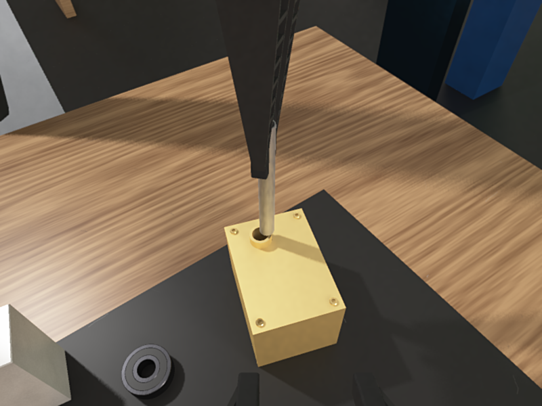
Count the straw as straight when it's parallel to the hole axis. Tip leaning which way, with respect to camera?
Toward the camera.
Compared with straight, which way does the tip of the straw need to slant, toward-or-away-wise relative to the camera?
Away from the camera
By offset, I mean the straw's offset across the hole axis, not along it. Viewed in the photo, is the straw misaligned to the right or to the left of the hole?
Right
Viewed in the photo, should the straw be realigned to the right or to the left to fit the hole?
Left
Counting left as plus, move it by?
4.4 mm
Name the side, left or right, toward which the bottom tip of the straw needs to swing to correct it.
right
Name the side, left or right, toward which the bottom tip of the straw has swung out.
left
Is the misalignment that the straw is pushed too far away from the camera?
Yes
